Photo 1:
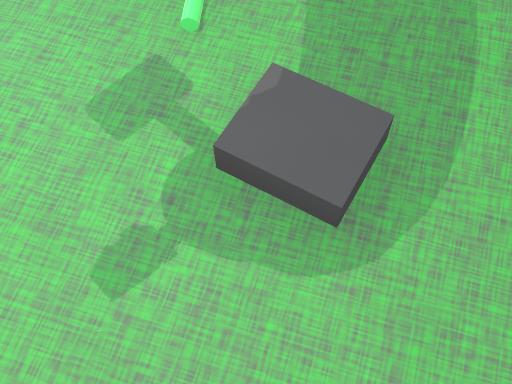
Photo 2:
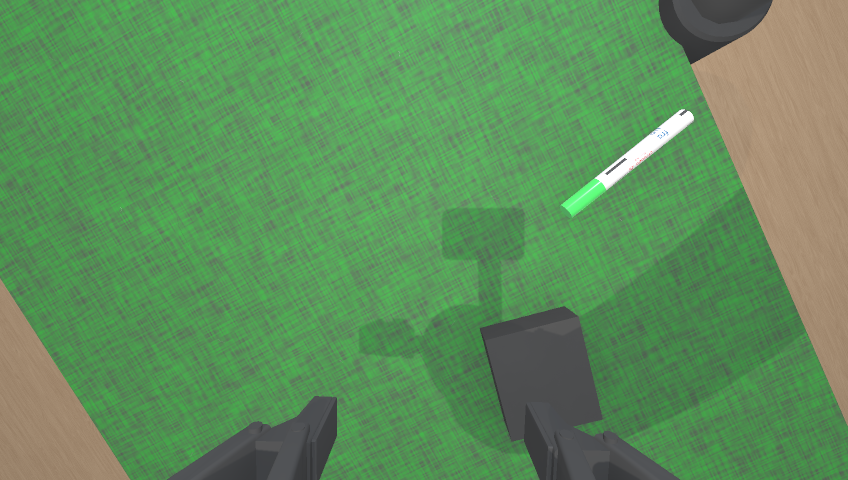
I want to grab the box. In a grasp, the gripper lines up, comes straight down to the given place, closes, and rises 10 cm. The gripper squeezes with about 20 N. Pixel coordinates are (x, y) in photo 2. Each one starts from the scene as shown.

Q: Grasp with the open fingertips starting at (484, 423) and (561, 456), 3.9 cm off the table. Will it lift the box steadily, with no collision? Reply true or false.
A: false

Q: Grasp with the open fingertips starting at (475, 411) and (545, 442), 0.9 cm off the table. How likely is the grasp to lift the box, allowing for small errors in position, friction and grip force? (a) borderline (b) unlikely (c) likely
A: b
